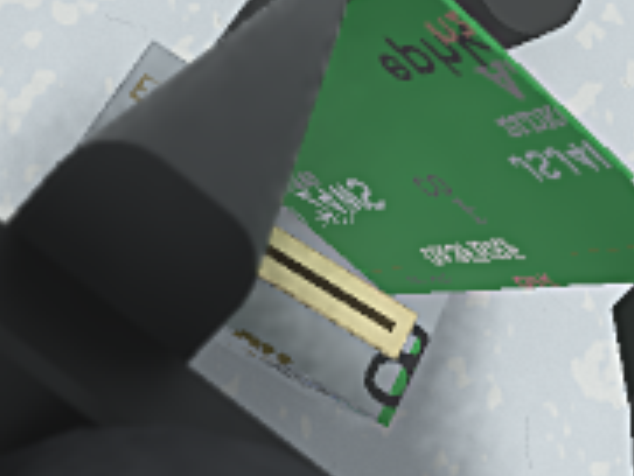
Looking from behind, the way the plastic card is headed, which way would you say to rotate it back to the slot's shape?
Counterclockwise.

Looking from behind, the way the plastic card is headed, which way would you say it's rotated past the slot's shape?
Clockwise.

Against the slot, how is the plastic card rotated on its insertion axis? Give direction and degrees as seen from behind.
Clockwise 7°

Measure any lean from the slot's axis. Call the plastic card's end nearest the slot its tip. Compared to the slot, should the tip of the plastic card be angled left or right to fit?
Right.

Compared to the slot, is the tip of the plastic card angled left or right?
Left.

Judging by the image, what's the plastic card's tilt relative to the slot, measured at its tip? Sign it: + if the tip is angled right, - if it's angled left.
-10°

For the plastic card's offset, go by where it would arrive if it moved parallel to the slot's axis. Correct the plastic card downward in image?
Yes

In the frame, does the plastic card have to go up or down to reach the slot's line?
It has to go down in the frame.

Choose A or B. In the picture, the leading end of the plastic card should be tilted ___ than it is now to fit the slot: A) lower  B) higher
B

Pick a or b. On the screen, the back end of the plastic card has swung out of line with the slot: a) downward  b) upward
b

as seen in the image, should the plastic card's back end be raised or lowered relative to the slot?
it should be lowered.
